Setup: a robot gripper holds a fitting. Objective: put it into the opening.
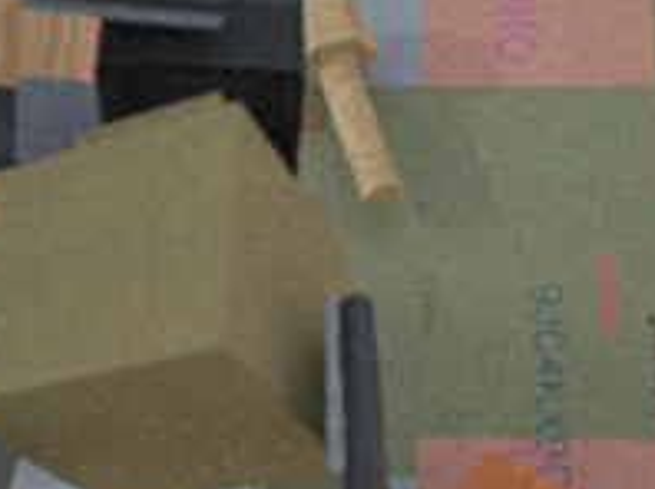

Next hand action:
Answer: Turn the fitting 28° clockwise, as seen from its tail end. Shift the fitting 2 mm right. Then guide it straight in.
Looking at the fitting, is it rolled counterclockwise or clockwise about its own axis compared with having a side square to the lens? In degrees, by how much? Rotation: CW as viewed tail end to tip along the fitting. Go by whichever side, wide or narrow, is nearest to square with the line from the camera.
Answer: 33° counterclockwise
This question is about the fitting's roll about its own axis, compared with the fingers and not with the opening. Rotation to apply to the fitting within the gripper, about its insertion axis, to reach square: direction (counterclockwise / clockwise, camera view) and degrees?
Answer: clockwise, 17°
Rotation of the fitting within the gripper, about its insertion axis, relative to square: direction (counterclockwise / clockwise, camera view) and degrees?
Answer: counterclockwise, 17°
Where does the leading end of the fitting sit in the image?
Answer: (187, 160)
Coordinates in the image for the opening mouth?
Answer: (203, 134)
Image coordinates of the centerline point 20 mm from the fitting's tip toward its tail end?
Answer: (176, 264)
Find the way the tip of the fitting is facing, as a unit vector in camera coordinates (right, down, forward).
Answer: [-0.02, -0.85, 0.53]
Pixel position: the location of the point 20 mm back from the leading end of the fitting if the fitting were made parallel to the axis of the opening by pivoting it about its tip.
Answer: (180, 266)
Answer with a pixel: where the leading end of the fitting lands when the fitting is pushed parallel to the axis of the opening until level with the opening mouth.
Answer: (189, 129)
